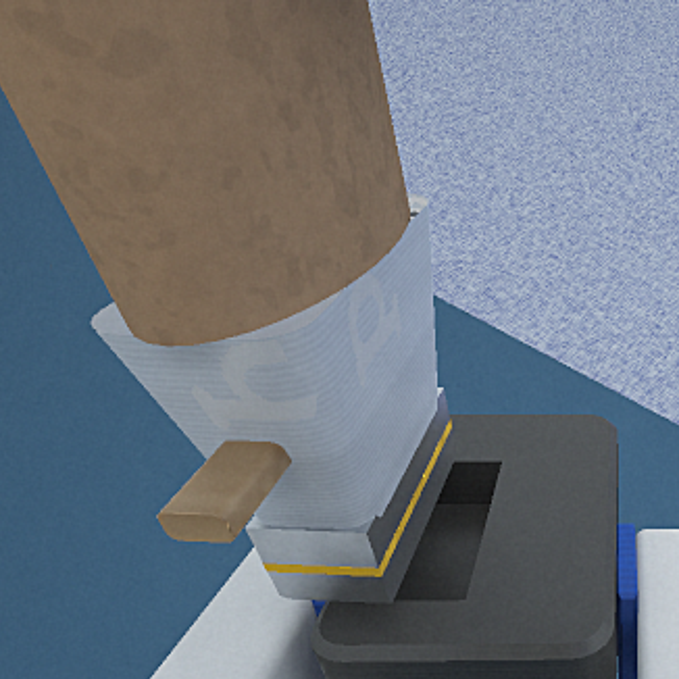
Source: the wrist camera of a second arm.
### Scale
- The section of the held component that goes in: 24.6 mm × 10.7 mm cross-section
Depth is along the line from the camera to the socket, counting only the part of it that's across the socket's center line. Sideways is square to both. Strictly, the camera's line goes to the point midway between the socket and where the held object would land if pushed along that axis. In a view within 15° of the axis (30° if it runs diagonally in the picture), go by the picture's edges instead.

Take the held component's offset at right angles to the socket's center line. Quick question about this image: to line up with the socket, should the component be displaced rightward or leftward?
It should be displaced rightward.

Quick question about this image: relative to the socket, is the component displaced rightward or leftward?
It's displaced leftward.

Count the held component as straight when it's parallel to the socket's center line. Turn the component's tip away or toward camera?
toward

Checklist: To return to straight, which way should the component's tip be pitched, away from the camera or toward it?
The tip should be pitched 3° toward the camera.

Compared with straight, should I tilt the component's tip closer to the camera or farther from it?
Closer to the camera.

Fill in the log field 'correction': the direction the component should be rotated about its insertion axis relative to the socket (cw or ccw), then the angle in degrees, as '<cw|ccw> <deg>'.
ccw 4

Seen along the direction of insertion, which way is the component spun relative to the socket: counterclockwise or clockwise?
It's spun clockwise.

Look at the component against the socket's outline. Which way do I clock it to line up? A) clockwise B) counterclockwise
B
